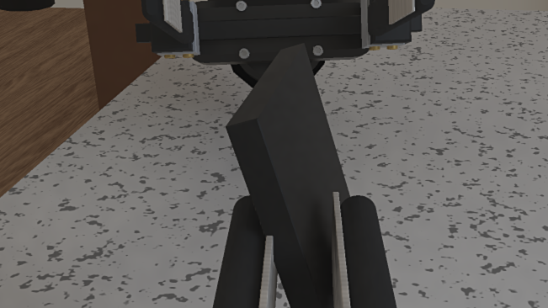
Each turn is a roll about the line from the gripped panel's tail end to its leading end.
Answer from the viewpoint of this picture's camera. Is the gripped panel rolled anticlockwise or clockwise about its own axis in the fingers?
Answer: Anticlockwise
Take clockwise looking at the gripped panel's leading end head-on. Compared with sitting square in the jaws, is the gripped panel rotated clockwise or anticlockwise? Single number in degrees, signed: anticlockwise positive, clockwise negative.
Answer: -17
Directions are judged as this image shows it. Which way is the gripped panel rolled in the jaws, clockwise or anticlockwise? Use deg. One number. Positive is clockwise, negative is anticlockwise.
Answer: -17
